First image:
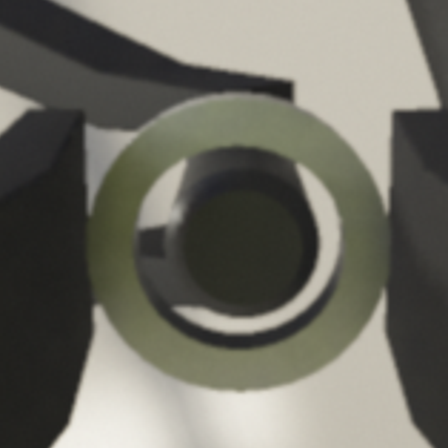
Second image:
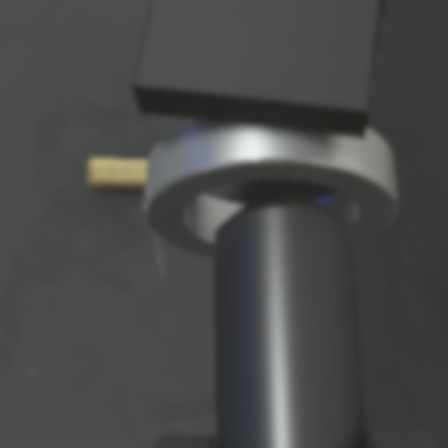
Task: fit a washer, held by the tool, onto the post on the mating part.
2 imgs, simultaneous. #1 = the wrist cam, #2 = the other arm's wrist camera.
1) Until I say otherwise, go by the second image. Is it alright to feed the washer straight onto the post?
Yes. It's lined up and straight, so guide it straight on.
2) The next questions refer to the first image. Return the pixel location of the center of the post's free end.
[242, 248]
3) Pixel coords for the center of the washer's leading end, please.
[238, 236]
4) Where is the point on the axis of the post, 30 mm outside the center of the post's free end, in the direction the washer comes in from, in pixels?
[245, 340]
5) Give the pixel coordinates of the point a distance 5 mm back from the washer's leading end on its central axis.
[238, 247]
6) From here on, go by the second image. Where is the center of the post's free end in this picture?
[282, 220]
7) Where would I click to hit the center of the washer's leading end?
[271, 217]
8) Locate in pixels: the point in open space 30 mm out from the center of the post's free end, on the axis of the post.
[276, 6]
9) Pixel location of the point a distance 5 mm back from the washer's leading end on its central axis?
[270, 178]
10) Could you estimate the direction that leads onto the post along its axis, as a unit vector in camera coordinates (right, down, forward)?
[0.05, 0.93, -0.37]
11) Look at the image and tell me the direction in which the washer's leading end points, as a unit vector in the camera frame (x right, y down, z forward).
[0.05, 0.93, -0.37]
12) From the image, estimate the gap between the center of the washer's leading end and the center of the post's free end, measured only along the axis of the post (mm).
0
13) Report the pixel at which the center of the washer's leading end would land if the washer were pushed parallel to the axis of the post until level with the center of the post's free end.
[271, 218]
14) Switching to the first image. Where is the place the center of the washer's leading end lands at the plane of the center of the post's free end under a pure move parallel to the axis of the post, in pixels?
[238, 236]
